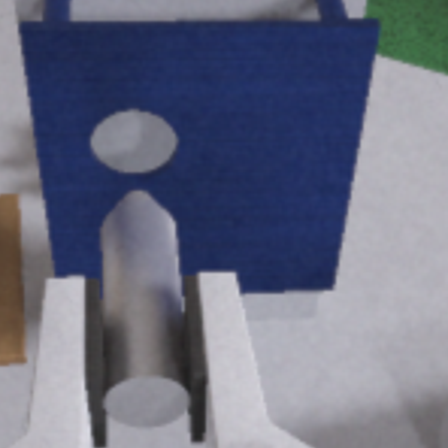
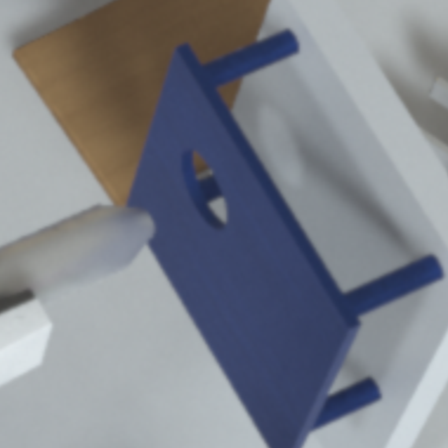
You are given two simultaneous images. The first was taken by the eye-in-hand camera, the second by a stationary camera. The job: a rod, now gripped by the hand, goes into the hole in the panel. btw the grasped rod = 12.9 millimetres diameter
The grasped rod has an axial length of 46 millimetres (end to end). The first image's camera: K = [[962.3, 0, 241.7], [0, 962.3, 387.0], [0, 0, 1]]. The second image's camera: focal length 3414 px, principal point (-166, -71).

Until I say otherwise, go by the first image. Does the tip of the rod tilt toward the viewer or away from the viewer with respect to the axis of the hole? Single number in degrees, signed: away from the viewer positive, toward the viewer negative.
0
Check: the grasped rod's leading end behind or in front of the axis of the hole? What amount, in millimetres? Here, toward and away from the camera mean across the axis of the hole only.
behind, 3.2 mm
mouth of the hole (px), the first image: (134, 147)
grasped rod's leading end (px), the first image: (137, 201)
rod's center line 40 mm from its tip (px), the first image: (145, 373)
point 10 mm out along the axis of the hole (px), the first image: (136, 182)
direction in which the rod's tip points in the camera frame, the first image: [-0.10, -0.79, 0.61]
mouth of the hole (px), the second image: (203, 189)
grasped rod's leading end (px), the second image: (147, 221)
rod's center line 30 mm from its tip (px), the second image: (2, 284)
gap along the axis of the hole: 11.3 mm
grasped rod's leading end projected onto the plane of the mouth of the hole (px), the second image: (201, 197)
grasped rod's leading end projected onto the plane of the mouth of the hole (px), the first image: (135, 161)
